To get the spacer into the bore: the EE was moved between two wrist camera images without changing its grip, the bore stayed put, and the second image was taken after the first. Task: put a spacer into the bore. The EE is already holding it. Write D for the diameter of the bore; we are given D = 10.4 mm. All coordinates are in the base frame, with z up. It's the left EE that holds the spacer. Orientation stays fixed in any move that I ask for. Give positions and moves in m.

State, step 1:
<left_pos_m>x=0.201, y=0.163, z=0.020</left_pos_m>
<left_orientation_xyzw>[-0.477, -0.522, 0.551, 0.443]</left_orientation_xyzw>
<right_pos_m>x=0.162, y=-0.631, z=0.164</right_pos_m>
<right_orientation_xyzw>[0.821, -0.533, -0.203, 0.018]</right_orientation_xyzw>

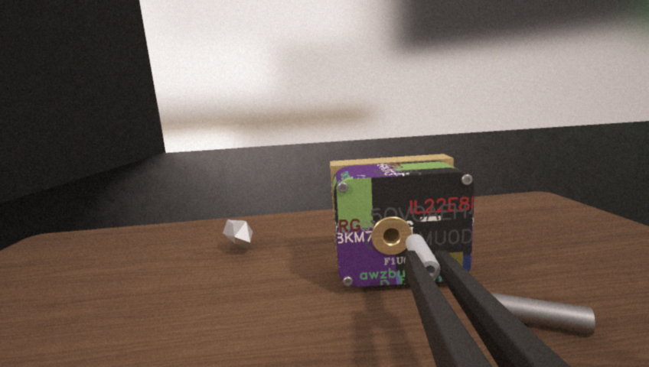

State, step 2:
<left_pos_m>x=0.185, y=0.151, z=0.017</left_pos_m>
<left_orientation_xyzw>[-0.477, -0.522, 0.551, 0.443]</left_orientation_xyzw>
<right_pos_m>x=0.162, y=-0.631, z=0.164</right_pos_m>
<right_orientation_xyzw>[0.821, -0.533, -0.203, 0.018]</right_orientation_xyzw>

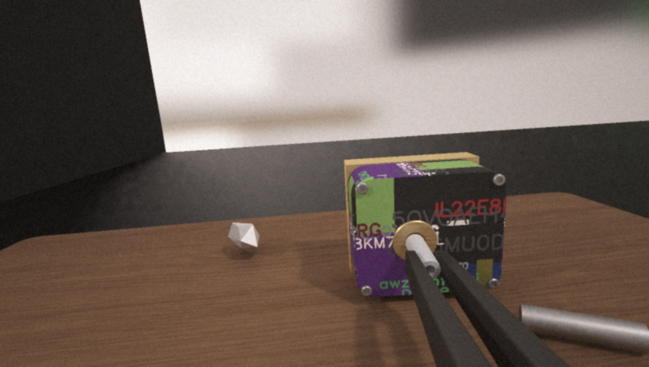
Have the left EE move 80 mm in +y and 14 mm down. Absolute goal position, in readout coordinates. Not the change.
x=0.185, y=0.231, z=0.003

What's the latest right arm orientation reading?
[0.821, -0.533, -0.203, 0.018]
